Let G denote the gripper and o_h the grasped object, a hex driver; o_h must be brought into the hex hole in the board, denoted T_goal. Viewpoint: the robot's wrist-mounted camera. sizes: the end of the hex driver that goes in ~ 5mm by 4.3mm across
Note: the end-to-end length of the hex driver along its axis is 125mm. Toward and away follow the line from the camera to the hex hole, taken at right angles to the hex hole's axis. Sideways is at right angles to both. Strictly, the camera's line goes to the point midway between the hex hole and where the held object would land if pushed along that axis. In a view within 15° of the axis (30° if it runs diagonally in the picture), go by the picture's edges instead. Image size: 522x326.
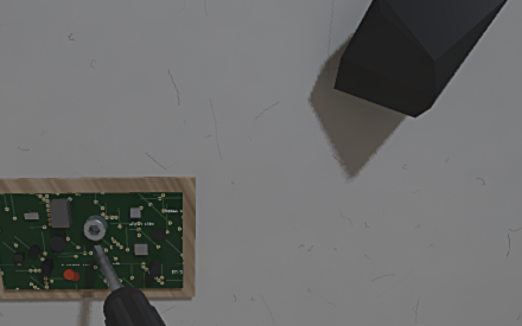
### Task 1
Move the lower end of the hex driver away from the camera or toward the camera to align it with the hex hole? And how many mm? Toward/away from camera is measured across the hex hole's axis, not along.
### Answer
Toward, 6.8 mm
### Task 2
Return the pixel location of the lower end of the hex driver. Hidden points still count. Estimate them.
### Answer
[97, 249]
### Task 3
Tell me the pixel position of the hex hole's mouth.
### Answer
[94, 230]
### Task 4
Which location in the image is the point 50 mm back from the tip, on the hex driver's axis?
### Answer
[121, 298]
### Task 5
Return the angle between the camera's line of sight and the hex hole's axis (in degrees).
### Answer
20.7°
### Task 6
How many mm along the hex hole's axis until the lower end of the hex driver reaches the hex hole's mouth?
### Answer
2.8 mm
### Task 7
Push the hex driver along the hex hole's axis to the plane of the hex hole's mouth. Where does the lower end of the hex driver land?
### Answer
[98, 247]
